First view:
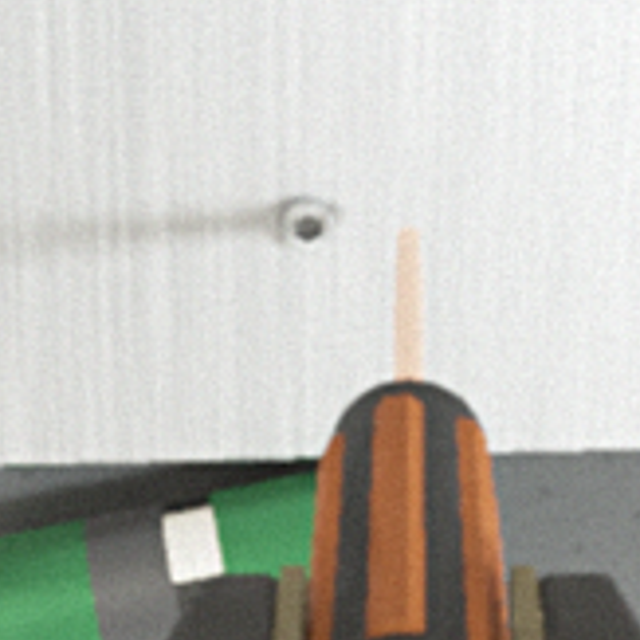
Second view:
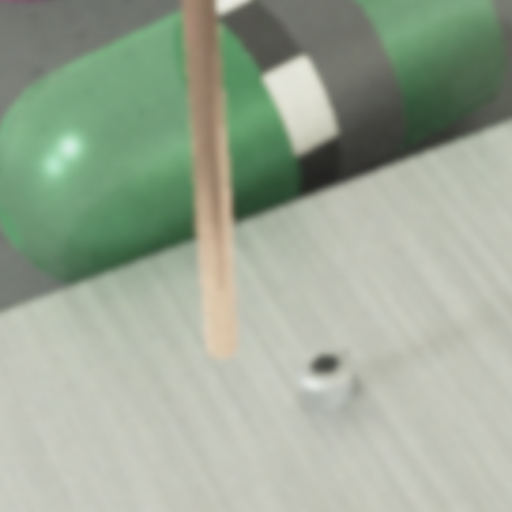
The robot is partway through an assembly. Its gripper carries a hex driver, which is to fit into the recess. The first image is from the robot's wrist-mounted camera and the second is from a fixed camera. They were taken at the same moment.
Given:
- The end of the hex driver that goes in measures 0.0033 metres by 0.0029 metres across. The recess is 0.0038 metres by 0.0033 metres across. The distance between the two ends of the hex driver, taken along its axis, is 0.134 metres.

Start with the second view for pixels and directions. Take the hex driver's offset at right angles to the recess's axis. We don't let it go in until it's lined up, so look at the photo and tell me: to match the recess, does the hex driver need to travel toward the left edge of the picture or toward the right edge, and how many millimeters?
Toward the right edge, 10.5 mm
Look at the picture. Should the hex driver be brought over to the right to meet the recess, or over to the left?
right
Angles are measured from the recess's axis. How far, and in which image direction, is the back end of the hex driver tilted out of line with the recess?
6.3° to the right
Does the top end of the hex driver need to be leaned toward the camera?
Yes
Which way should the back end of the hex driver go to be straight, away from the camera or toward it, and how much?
Toward the camera, 1.7 degrees.
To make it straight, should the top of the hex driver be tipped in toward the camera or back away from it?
It should be tipped 1.7 degrees in toward the camera.
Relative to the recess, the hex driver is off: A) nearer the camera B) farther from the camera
A
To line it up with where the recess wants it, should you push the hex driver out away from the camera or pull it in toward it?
Push out
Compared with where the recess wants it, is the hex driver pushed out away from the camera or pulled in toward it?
Pulled in
